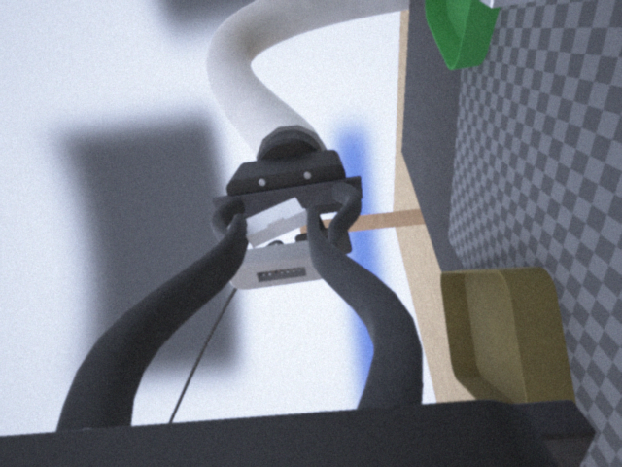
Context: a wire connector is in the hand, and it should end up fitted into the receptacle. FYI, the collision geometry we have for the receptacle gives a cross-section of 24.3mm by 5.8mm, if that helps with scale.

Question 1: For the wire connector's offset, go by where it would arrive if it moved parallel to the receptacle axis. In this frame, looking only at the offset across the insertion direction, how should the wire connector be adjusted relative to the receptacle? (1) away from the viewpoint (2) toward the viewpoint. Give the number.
1

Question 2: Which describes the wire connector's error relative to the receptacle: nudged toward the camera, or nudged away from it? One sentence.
It's nudged toward the camera.

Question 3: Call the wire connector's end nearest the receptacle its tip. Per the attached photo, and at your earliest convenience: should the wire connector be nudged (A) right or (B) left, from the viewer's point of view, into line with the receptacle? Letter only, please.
A

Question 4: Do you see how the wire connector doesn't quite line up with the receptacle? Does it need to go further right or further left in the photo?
It needs to go further right.
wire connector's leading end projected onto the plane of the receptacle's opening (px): (272, 210)

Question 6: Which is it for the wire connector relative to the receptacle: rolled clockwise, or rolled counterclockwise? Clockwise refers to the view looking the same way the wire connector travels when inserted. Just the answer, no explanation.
counterclockwise

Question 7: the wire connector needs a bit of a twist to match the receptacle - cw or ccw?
cw

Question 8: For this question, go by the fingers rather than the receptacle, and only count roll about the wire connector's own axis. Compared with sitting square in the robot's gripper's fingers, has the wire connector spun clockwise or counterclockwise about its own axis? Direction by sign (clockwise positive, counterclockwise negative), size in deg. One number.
-13
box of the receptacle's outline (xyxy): [256, 266, 306, 282]
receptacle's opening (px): (281, 274)

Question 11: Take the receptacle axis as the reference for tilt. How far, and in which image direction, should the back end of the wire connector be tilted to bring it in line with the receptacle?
14° to the left

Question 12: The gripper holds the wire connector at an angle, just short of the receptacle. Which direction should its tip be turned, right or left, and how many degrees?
Right, 14 degrees
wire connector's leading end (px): (272, 213)
